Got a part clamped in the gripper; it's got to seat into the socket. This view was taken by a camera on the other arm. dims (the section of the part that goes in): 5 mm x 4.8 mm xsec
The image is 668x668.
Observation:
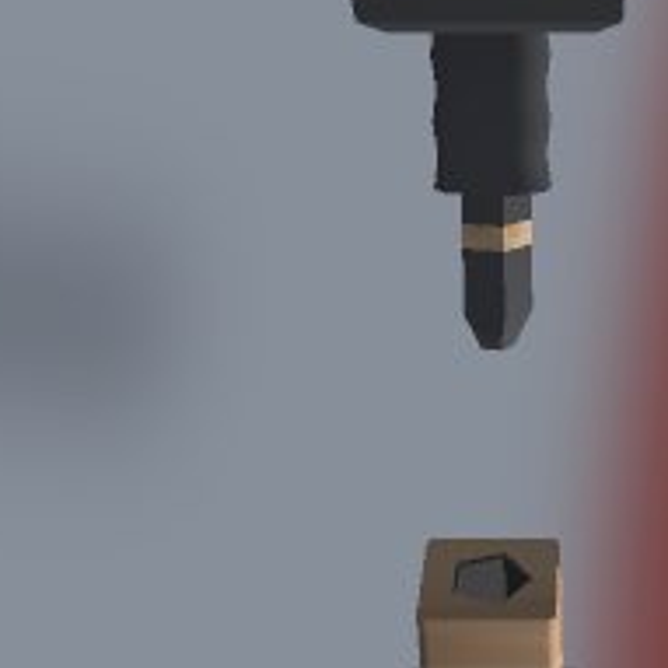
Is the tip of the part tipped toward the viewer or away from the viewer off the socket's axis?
Toward
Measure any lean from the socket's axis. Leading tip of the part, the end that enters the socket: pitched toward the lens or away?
Toward the lens
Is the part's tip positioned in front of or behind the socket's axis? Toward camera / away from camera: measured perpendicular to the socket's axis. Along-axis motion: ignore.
In front
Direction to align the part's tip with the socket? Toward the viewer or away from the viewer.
Away
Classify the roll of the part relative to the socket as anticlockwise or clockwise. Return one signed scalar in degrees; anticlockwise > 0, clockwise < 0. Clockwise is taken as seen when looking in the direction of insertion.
0
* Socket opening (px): (489, 578)
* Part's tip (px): (496, 346)
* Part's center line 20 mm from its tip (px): (490, 62)
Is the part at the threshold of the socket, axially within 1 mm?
No
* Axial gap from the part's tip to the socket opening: 22.1 mm
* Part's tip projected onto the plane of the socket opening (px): (507, 588)
